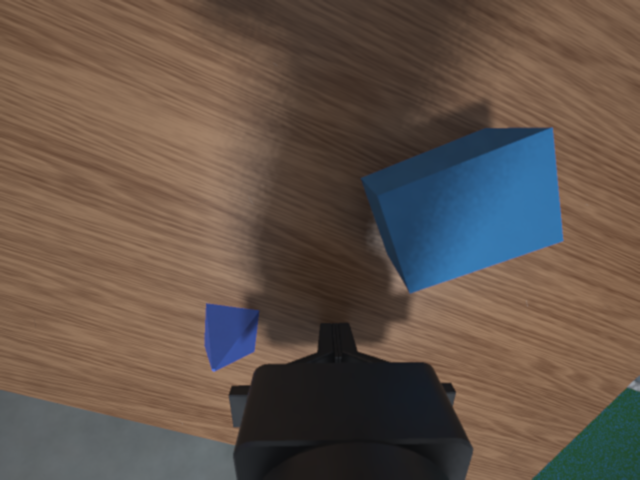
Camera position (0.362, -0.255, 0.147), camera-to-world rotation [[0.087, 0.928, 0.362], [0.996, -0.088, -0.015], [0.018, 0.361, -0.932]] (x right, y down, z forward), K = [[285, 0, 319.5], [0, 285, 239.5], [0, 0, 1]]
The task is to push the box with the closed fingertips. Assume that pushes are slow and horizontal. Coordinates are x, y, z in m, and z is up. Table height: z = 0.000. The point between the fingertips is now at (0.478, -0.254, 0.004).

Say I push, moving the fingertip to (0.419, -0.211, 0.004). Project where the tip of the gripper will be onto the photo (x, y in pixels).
(406, 235)

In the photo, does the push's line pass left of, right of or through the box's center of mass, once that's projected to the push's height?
Through it

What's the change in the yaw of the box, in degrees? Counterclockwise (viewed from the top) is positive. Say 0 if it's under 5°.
0

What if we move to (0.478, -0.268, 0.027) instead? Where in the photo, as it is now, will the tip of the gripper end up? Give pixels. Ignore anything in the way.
(311, 361)
